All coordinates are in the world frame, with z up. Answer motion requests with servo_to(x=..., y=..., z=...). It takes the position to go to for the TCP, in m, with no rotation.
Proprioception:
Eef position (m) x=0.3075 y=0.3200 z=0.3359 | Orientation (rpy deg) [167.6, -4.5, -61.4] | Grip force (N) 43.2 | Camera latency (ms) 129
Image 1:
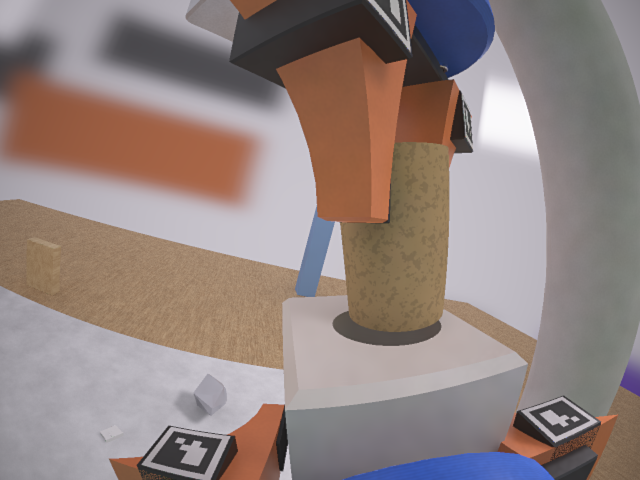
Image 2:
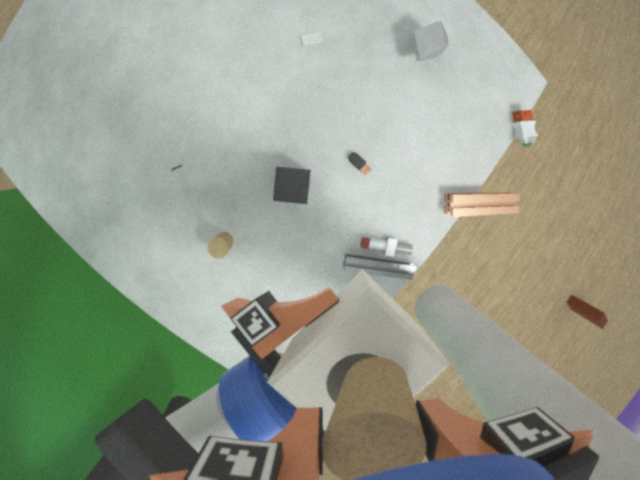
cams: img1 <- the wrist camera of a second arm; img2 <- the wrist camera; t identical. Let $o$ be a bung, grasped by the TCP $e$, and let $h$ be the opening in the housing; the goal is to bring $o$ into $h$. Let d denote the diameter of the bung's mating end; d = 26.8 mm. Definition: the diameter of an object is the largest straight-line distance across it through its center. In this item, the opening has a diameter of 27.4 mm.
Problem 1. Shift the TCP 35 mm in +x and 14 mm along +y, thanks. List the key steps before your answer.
Now at x=0.3075 y=0.3200 z=0.3359
Move by x=0.0350 y=0.0140 z=0.0000
x: 0.3075 + 0.0350 = 0.3425
y: 0.3200 + 0.0140 = 0.3340
z: 0.3359 + 0.0000 = 0.3359
Final answer: servo_to(x=0.3425, y=0.3340, z=0.3359)
